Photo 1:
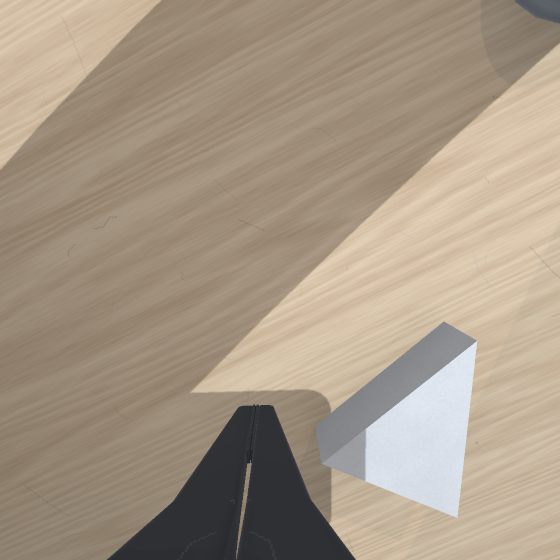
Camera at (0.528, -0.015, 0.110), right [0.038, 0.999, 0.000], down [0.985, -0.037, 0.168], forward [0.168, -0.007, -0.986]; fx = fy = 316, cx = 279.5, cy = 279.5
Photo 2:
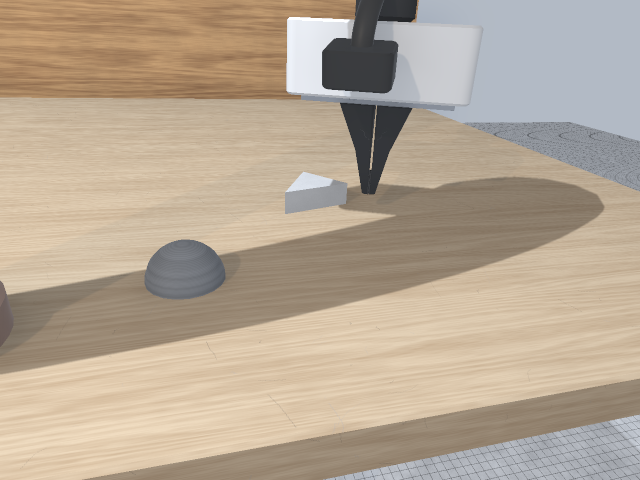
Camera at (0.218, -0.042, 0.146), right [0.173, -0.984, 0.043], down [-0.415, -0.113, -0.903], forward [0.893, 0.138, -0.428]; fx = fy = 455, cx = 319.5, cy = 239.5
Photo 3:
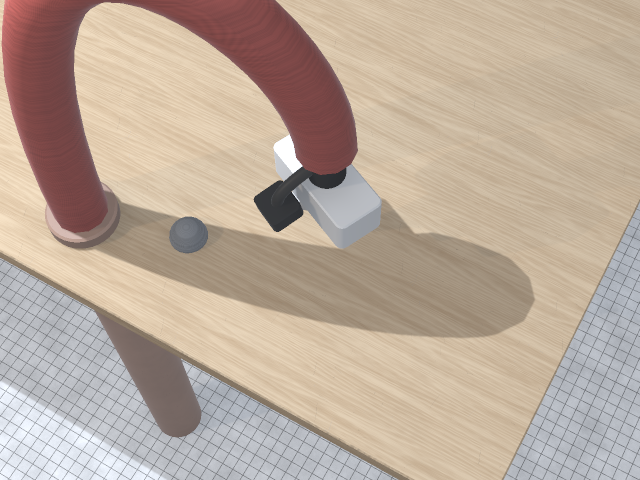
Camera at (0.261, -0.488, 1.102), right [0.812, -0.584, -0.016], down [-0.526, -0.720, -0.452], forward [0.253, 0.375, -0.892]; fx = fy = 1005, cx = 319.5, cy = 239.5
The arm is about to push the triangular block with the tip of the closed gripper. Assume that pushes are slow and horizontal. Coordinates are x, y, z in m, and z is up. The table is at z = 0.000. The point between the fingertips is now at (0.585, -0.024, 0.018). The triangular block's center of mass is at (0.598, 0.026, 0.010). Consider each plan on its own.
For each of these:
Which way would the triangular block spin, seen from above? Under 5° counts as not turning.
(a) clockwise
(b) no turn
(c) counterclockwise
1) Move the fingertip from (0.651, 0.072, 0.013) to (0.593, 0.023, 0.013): a
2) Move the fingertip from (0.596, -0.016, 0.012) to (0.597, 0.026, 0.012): c
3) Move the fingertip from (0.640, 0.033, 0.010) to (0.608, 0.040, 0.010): c
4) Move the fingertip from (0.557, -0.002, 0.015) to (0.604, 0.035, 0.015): a
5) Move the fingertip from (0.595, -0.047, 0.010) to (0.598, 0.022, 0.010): c
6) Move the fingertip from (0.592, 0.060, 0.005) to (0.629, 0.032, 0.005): a
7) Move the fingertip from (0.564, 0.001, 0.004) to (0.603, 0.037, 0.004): a
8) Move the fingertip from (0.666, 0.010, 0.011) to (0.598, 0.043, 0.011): c
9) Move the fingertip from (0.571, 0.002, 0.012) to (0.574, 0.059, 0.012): a
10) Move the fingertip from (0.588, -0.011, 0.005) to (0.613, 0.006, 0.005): c
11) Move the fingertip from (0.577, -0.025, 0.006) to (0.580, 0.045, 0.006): a
